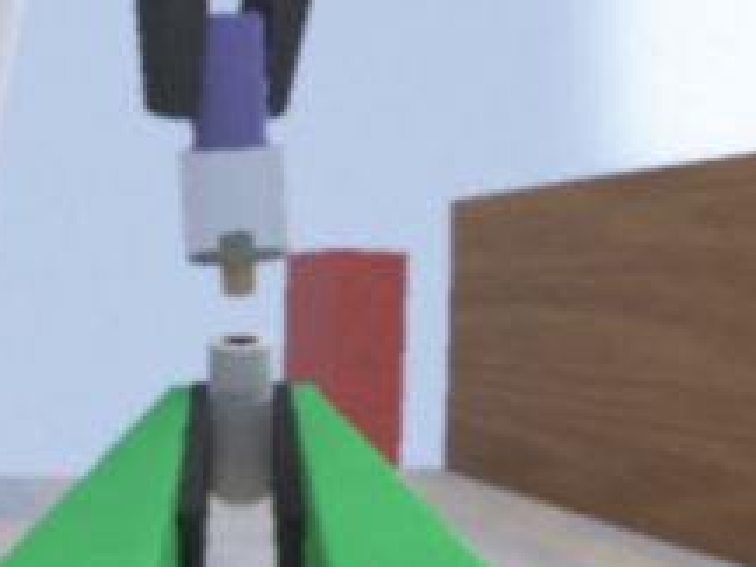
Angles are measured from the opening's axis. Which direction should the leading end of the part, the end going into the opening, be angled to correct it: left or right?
left
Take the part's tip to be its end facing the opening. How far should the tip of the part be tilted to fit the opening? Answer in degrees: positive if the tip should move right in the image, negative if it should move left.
-3°
